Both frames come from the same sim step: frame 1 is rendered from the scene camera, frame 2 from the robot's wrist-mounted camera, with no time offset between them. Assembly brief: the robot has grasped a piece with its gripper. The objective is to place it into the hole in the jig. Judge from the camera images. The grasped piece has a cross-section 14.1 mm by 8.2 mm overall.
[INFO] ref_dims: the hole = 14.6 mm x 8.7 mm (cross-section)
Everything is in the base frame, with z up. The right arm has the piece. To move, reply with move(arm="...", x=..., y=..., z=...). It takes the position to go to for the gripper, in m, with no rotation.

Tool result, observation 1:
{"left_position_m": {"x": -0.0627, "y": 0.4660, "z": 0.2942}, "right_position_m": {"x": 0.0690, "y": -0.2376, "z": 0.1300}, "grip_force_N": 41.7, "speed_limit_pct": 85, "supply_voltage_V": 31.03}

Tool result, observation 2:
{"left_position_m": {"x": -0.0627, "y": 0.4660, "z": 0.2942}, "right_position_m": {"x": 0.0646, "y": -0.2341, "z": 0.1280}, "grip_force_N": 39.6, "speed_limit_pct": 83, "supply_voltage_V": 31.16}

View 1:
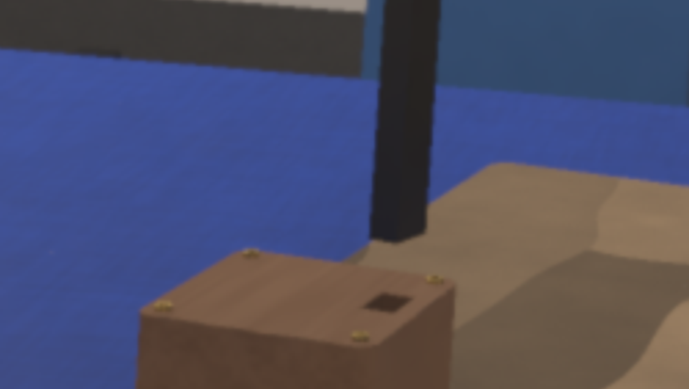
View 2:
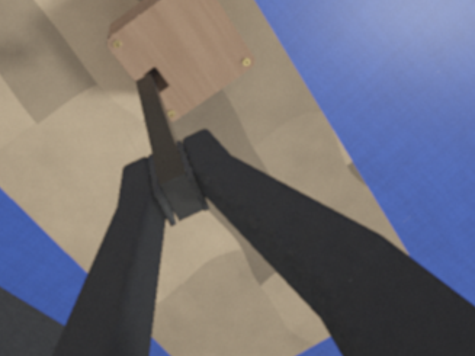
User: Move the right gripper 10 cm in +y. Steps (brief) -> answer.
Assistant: Now at {"x": 0.0646, "y": -0.2341, "z": 0.1280}
Move by {"x": 0.0000, "y": 0.1000, "z": 0.0000}
x: 0.0646 + 0.0000 = 0.0646
y: -0.2341 + 0.1000 = -0.1341
z: 0.1280 + 0.0000 = 0.1280
Answer: move(arm="right", x=0.0646, y=-0.1341, z=0.1280)
